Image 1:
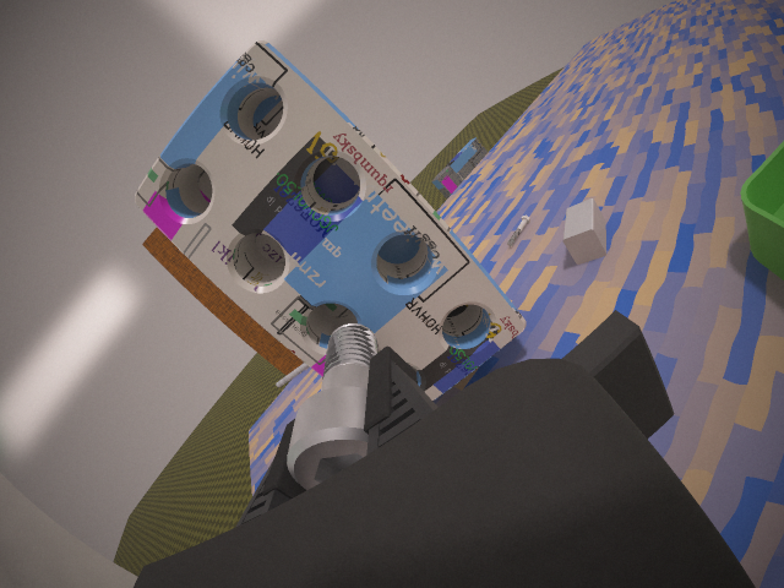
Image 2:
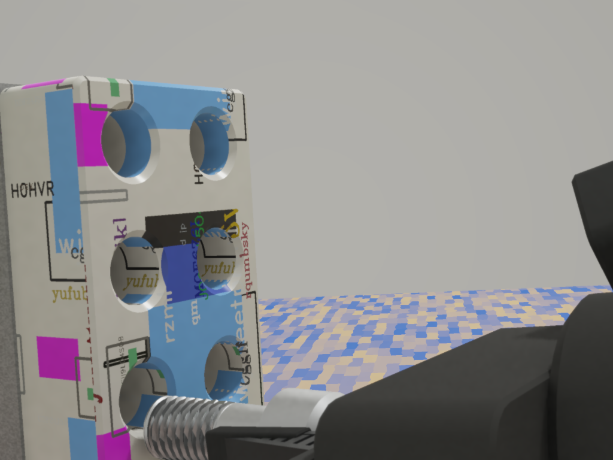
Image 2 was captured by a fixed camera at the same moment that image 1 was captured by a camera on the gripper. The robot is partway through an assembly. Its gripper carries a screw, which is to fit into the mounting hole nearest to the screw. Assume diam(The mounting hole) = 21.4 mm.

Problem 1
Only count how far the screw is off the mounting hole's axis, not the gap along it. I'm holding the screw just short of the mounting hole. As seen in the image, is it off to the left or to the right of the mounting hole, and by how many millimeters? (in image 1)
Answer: To the right, 9 mm
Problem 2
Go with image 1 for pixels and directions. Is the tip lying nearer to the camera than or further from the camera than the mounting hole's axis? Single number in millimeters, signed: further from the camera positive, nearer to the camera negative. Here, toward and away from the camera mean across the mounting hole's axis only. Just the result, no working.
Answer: 4
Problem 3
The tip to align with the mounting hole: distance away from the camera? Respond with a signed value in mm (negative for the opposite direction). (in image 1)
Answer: -4
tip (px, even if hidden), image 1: (353, 343)
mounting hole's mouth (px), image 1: (331, 329)
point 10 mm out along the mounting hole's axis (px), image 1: (329, 342)
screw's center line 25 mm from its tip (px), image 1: (351, 382)
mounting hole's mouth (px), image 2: (148, 397)
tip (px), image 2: (163, 426)
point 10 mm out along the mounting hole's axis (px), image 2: (172, 400)
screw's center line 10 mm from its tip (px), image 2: (188, 430)
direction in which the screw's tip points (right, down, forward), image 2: [-0.83, 0.02, 0.56]
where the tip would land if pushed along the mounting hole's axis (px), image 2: (156, 425)
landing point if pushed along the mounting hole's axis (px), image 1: (353, 340)
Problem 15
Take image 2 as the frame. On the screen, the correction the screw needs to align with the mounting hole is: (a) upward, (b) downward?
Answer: (a) upward
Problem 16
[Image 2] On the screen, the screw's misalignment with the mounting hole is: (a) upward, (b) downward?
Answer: (b) downward
